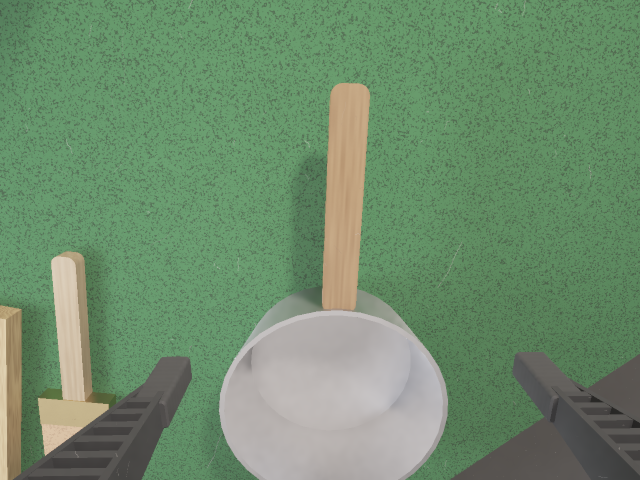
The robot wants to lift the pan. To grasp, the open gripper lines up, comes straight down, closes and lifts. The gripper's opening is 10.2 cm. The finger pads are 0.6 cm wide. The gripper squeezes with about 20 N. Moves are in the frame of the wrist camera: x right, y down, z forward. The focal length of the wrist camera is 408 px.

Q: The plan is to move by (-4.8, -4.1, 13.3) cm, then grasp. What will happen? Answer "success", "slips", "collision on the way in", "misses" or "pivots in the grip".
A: collision on the way in
